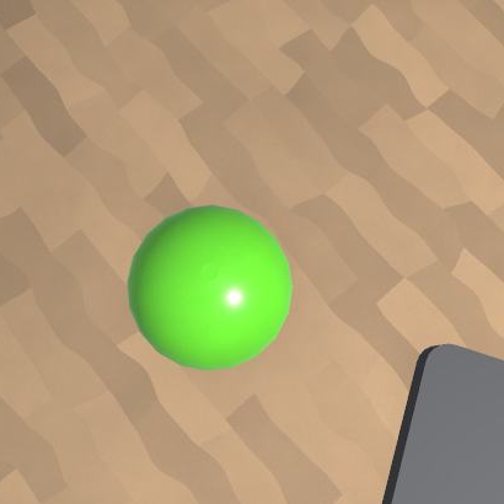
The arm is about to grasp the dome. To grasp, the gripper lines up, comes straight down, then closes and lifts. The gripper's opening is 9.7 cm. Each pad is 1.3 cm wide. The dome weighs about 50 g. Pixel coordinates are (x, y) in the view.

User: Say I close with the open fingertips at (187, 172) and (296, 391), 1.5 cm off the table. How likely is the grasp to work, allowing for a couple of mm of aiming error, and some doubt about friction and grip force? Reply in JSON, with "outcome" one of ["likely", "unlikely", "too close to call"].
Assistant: {"outcome": "too close to call"}
